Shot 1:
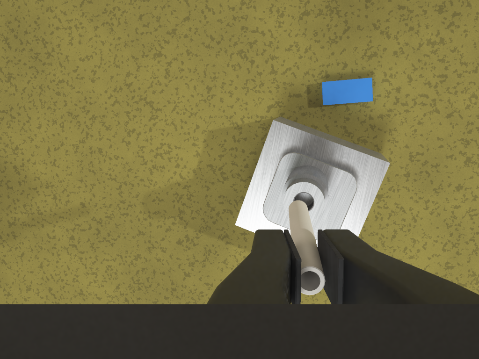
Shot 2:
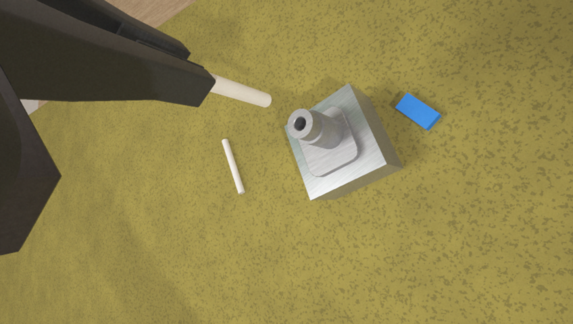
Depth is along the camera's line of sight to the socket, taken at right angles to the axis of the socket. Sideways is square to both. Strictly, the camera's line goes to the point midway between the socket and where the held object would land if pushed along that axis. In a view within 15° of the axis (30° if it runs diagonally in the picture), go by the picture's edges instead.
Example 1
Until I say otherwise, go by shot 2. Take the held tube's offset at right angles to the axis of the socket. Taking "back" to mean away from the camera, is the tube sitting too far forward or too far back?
too far forward

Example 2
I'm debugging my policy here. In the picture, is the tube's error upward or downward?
Upward

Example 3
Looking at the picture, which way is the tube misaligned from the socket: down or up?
Up

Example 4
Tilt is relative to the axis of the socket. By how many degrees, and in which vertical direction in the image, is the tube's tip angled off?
2.3° up

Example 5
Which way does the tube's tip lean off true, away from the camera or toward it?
Away
